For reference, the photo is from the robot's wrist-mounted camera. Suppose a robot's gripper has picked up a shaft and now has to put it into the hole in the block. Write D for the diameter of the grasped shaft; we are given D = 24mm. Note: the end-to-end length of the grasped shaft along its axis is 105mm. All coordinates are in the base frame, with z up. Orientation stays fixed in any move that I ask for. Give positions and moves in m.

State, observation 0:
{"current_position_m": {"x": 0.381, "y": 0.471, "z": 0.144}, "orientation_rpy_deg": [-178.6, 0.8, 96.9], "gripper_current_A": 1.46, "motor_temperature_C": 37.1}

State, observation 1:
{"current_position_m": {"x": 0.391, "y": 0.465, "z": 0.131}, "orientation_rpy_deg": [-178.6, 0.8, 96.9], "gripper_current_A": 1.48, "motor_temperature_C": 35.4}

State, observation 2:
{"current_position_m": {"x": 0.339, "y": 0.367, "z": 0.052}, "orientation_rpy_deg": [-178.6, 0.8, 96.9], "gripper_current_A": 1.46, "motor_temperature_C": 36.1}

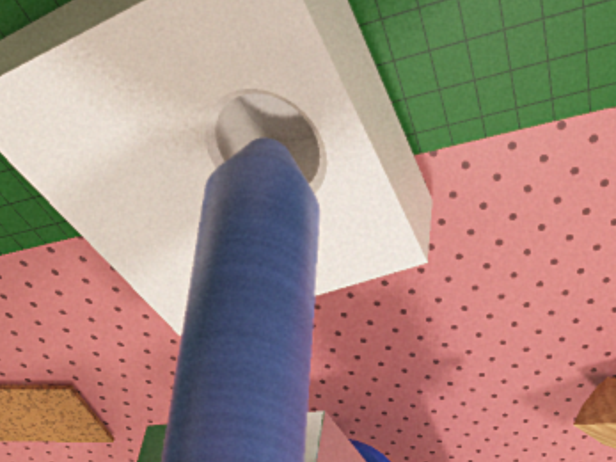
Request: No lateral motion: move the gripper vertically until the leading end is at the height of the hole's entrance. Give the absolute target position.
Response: {"x": 0.339, "y": 0.367, "z": 0.040}
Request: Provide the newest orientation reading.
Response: [-178.6, 0.8, 96.9]
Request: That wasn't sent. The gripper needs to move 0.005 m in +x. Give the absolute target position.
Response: {"x": 0.344, "y": 0.367, "z": 0.052}
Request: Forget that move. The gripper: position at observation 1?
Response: {"x": 0.391, "y": 0.465, "z": 0.131}
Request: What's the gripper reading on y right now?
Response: 0.367 m
